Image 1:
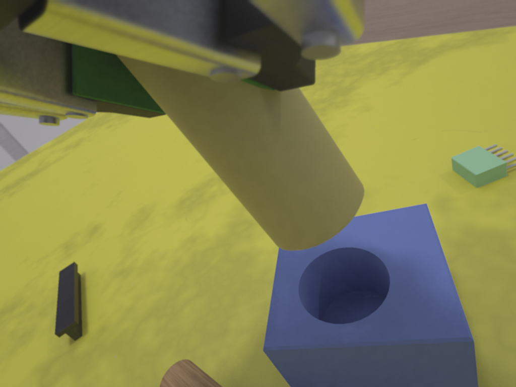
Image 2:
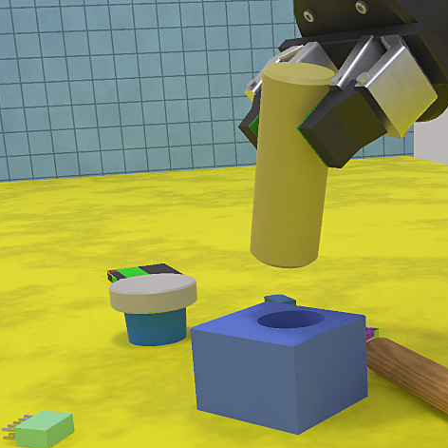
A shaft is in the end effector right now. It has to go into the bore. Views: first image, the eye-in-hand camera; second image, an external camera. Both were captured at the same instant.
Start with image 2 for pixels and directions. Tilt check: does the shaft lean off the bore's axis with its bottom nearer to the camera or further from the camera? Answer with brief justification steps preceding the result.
If it were straight, the shaft would be seen about 79° from end-on
It's seen about 65° from end-on
Its back end leans 79 - 65 = 14° nearer to the camera, so its bottom points further from the camera
Final answer: further
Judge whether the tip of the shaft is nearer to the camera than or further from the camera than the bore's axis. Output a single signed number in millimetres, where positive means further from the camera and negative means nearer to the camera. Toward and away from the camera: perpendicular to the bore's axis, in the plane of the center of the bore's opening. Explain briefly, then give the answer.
Image 2: bottom at [283, 255], bore at [291, 319]
Image 1: bottom at [319, 215], bore at [341, 282]
Let g be the gap along the axis, d the offset away from image 2's camera, and s the offset to the right in image 2
s ≈ -1.6 mm
In image 2 it looks 26.0 mm out along the axis: 0.97 g + 0.26 d = 26.0
In image 1 it looks 17.7 mm out along the axis: 0.63 g - 0.72 d - 0.29 s = 17.7
Solving: g = 26.9 mm, d = -0.4 mm
Final answer: -0.4
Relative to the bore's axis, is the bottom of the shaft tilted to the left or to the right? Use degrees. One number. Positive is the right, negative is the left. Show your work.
Bottom at [283, 255]
50 mm back along its center line: [295, 133]
If it were straight, that would be at [276, 127]
The difference has a component of 17.7 px to the right
At about 2.62 px/mm, that's 17.7 / 2.62 = 6.8 mm
Its back end leans asin(6.8 / 50) = 8° that way, so its bottom points to the left
Final answer: -8
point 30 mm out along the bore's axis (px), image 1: [312, 211]
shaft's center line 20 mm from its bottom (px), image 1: [276, 158]
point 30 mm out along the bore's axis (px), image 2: [287, 247]
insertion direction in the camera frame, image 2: [0.05, 0.96, 0.28]
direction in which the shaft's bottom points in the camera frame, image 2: [-0.10, 0.86, 0.51]
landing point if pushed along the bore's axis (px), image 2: [287, 319]
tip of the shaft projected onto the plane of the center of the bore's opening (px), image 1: [344, 278]
